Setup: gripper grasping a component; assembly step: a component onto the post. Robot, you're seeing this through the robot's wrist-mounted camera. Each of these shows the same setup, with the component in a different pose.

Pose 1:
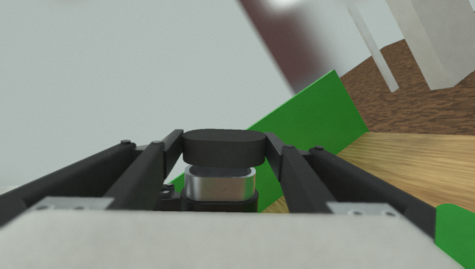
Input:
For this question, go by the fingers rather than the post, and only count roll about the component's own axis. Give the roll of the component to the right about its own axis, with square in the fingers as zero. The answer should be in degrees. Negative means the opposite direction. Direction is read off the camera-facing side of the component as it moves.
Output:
-10
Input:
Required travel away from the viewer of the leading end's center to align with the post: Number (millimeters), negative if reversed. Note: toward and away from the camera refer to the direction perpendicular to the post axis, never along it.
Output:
+3
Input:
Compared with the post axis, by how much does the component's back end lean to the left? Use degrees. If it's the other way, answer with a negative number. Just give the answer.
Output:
+2
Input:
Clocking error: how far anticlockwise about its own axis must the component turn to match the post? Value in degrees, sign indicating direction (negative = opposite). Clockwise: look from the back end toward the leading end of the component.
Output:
+12

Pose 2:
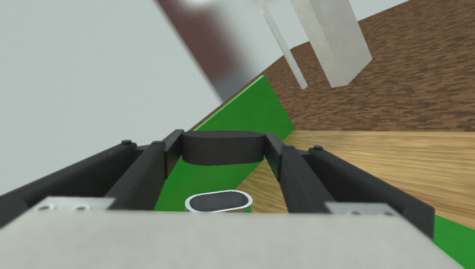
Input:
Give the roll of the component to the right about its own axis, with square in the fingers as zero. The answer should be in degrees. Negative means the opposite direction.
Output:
+21
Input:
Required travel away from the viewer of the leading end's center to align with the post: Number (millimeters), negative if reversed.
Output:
+6
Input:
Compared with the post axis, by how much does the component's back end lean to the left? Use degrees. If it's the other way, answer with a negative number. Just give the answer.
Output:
0
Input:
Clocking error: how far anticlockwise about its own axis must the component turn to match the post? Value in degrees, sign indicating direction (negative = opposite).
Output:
-2

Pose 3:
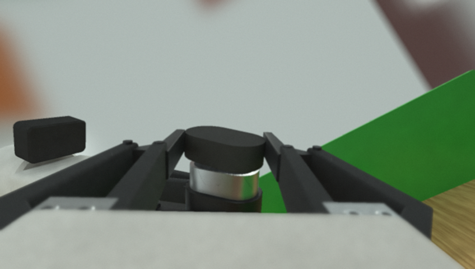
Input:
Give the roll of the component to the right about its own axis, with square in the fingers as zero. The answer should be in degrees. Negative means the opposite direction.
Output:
-31
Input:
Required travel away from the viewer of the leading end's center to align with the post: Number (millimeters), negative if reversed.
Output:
+2
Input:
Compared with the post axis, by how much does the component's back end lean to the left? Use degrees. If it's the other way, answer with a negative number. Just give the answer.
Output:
-2
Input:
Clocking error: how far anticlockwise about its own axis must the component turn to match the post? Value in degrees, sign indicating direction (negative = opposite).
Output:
+7
